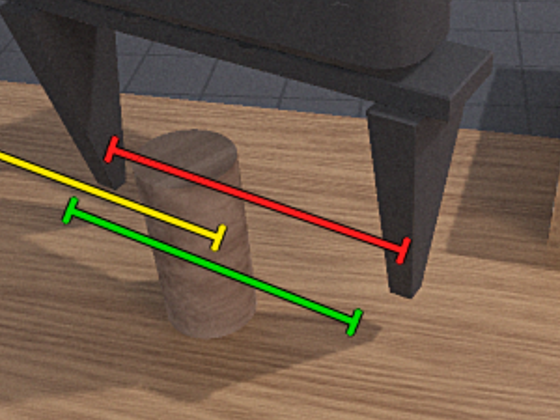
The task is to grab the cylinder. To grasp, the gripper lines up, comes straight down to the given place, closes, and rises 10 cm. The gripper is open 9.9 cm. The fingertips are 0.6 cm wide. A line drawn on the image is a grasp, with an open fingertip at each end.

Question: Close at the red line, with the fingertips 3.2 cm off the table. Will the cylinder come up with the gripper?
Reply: No.
